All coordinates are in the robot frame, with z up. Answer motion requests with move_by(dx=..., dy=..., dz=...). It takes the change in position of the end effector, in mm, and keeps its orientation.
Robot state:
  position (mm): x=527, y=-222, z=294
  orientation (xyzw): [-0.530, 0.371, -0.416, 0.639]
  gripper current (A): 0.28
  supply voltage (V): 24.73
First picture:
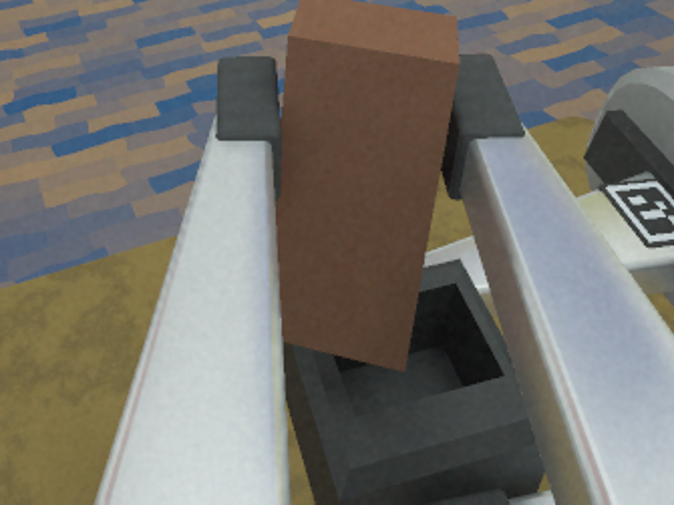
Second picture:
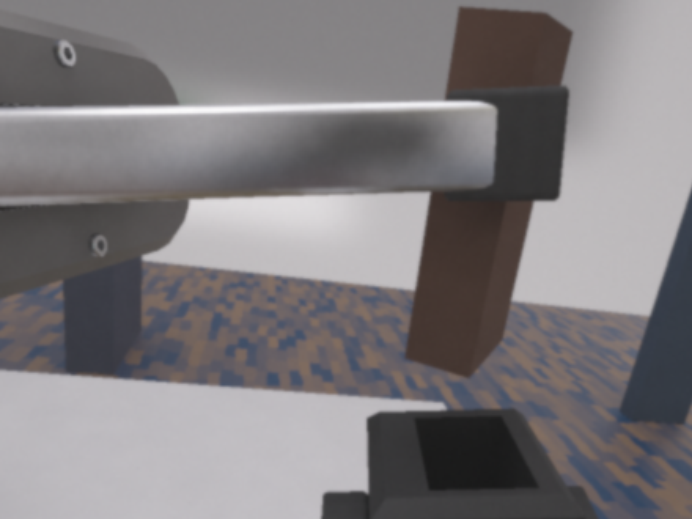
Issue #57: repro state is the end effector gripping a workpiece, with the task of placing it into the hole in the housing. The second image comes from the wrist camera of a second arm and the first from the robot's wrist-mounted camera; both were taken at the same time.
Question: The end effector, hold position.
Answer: move_by(dx=0, dy=0, dz=0)
